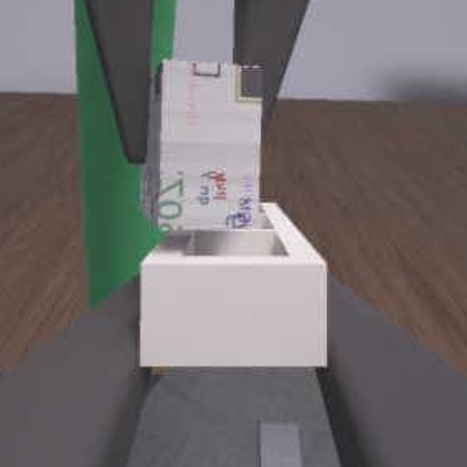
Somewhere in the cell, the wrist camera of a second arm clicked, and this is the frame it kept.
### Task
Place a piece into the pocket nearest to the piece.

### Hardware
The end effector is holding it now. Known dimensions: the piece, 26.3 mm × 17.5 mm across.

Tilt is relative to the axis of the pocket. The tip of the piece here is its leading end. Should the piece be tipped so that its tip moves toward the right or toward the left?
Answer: Its tip should move toward the right.
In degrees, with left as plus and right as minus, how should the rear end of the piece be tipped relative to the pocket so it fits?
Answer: +2°
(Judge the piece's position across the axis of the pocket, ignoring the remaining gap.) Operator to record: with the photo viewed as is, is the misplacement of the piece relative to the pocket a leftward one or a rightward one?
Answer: Leftward
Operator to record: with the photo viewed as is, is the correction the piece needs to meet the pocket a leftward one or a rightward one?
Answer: Rightward
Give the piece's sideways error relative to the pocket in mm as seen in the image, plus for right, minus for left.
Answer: -8.4 mm
